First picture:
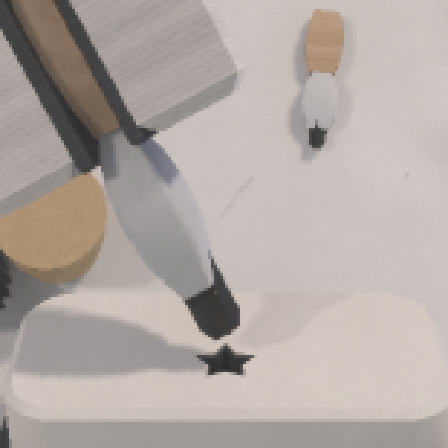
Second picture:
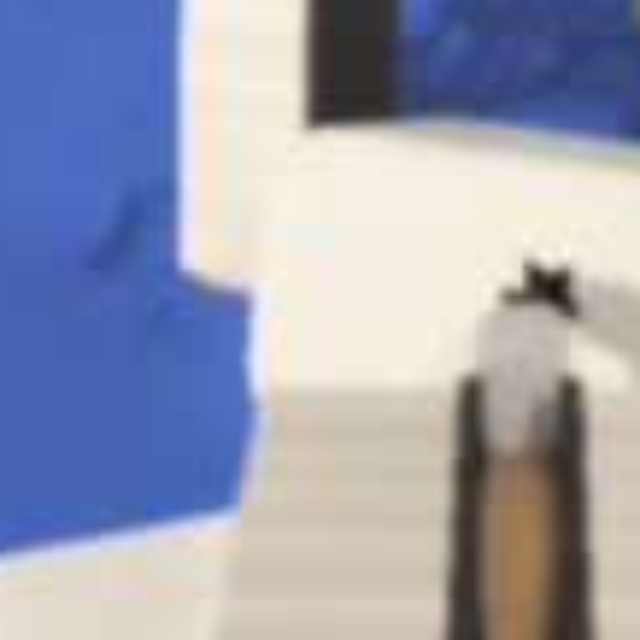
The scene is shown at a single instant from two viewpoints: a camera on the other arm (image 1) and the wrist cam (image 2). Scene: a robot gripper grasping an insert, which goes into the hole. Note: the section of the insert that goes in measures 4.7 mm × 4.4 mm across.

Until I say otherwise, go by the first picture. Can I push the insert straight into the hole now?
No. Swing the insert's back end 28° right and 21° toward the camera, pivoting on its tip. Then slide it straight in.
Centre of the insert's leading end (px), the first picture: [225, 333]
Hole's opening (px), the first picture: [225, 361]
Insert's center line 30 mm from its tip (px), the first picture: [78, 62]
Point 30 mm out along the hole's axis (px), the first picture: [224, 79]
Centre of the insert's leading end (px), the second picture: [521, 303]
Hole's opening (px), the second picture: [545, 297]
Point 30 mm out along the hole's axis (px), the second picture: [285, 363]
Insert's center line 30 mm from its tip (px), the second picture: [520, 585]
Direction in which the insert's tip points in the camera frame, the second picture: [-0.01, -0.43, 0.90]
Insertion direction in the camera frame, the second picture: [0.46, -0.07, 0.88]
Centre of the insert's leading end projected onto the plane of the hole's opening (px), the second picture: [545, 297]
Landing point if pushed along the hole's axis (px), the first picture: [225, 361]
